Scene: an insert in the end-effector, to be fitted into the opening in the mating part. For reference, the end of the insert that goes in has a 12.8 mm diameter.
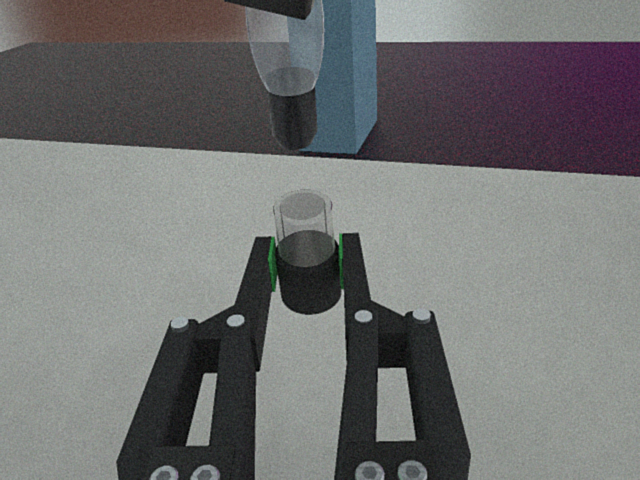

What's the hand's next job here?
It's lined up and straight, so push it straight in.

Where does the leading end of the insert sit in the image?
(295, 141)

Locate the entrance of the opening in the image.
(302, 205)

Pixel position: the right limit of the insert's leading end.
(312, 140)

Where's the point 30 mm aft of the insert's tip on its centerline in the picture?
(286, 35)

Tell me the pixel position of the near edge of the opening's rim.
(303, 219)

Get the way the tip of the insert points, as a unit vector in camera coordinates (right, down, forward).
[0.05, 0.77, 0.64]

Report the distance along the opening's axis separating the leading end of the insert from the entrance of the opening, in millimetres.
22.6 mm

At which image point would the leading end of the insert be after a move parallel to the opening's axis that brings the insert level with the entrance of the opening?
(302, 205)
